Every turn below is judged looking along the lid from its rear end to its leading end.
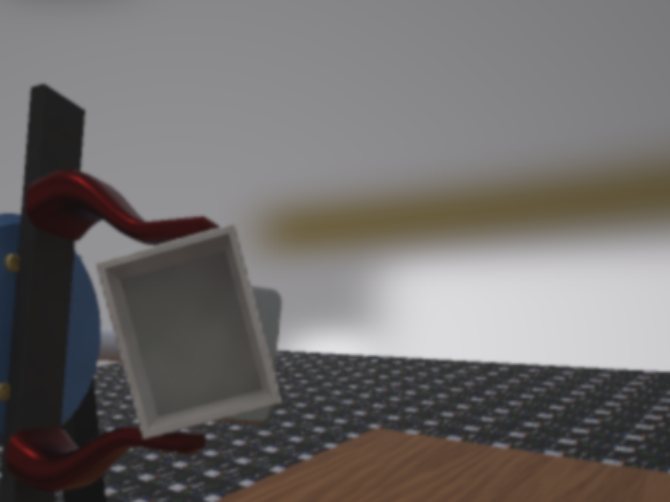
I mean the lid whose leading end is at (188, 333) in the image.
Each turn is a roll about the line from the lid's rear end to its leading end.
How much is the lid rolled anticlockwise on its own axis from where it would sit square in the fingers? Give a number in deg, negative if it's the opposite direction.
-19

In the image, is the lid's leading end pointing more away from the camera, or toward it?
Toward
